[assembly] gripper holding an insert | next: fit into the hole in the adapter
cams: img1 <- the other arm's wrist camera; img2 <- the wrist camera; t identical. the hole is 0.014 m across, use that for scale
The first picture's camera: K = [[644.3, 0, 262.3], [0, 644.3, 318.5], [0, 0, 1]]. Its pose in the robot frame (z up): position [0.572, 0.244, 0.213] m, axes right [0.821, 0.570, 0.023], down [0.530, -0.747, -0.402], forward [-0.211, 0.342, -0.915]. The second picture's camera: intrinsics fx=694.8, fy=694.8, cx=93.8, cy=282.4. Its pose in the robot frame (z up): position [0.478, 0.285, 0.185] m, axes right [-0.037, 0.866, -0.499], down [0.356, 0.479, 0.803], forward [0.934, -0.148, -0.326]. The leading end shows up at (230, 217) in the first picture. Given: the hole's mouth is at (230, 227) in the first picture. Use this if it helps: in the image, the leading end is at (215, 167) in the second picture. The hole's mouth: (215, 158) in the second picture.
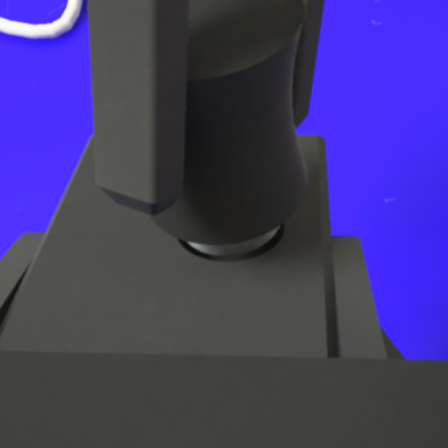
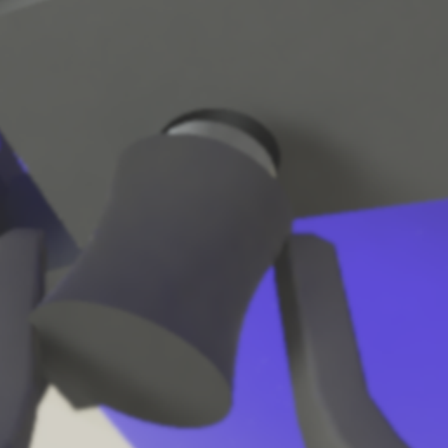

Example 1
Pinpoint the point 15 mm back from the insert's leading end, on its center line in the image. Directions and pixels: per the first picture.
(214, 120)
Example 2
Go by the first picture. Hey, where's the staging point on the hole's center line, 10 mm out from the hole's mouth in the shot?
(226, 158)
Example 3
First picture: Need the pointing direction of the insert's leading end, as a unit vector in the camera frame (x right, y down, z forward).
[0.08, 0.57, 0.82]
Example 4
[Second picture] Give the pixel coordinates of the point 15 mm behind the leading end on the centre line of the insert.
(169, 270)
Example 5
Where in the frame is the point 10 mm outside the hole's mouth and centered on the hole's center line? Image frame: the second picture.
(205, 225)
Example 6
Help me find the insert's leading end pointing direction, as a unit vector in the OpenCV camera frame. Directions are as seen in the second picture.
[0.39, -0.76, 0.51]
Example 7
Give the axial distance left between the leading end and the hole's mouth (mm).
1.5 mm
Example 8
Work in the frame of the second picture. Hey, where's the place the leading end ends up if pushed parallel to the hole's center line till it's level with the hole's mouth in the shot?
(217, 158)
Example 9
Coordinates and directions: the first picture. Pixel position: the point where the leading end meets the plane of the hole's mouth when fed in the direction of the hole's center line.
(231, 226)
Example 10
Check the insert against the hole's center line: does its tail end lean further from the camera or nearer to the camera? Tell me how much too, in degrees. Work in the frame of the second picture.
Further, 1.5°
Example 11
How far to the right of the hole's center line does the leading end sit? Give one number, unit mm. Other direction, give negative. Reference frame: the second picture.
0.2
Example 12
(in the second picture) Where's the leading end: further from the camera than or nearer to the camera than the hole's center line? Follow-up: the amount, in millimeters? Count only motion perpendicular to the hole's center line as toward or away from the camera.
0.0 mm
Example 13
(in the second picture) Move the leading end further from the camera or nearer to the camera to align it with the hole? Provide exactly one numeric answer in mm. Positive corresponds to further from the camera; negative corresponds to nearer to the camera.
0.0
